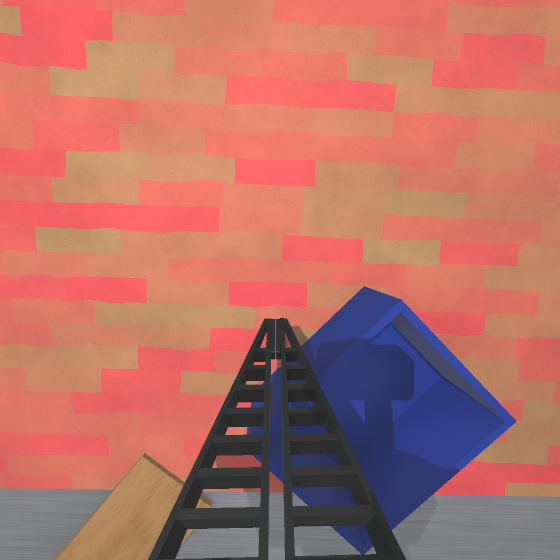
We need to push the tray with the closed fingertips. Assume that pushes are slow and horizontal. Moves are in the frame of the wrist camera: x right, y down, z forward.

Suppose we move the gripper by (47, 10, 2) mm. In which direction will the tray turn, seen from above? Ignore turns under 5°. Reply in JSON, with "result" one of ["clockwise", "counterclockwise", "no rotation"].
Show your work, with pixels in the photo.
The push goes from (275, 322) to (363, 340).
In the photo, it goes mostly right.
The center of mass is at (360, 399). Projected to the push's height, it's at (366, 409).
The push's line passes above the center of mass.
Pushing right, above the center of mass, turns it clockwise.
Answer: {"result": "clockwise"}

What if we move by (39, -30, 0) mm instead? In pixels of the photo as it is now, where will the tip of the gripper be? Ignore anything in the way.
(349, 266)
